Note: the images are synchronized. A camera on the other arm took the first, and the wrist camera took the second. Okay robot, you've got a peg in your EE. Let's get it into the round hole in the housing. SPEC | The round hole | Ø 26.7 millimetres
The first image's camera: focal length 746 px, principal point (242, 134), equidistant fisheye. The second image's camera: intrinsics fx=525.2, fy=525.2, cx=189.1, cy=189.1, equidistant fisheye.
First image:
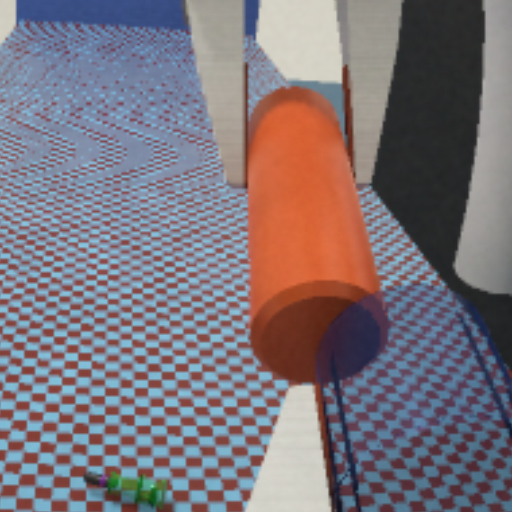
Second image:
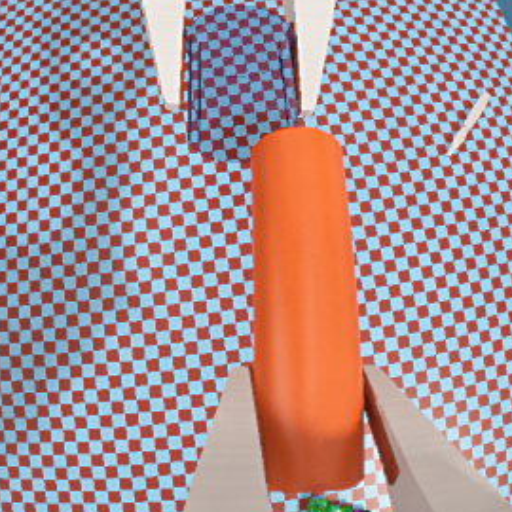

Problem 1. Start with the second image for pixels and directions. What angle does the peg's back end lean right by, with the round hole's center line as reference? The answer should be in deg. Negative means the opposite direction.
-1
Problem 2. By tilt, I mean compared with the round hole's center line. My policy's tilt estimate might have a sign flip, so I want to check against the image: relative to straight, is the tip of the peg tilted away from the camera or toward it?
The tip is tilted away from the camera.
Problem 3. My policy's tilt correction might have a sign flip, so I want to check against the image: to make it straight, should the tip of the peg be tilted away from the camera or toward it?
The tip should be tilted toward the camera.
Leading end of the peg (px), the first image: (321, 342)
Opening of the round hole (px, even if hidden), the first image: (401, 356)
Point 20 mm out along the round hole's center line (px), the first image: (382, 295)
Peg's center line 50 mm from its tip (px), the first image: (303, 201)
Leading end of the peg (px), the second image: (295, 147)
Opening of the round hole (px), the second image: (243, 138)
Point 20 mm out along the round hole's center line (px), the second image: (246, 202)
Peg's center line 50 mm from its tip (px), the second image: (306, 319)
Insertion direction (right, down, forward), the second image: [0.01, -0.92, 0.40]
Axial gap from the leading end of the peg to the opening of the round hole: 3.3 mm
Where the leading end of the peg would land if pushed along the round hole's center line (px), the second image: (294, 137)
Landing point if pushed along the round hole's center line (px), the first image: (323, 354)
